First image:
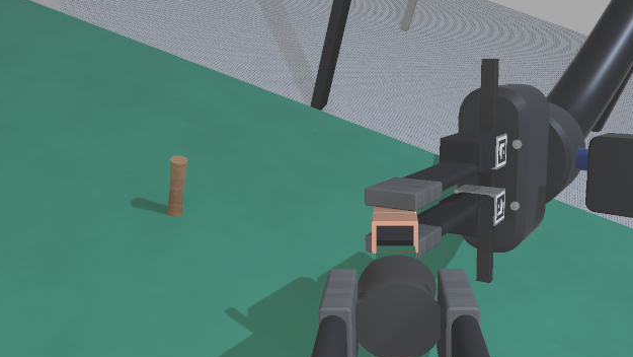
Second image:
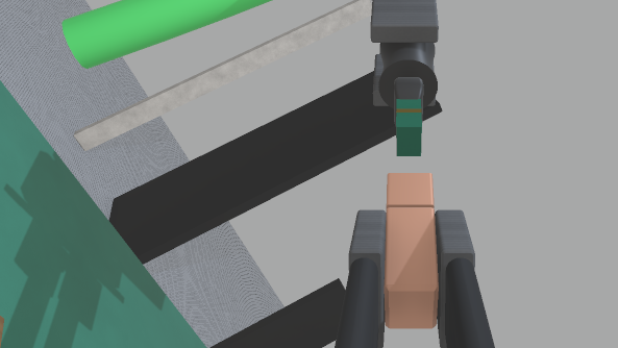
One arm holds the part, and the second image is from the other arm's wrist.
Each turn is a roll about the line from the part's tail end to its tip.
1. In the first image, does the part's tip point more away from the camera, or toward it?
Away
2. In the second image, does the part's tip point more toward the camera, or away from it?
Toward
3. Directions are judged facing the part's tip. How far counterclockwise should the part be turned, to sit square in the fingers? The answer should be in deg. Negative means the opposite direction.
0
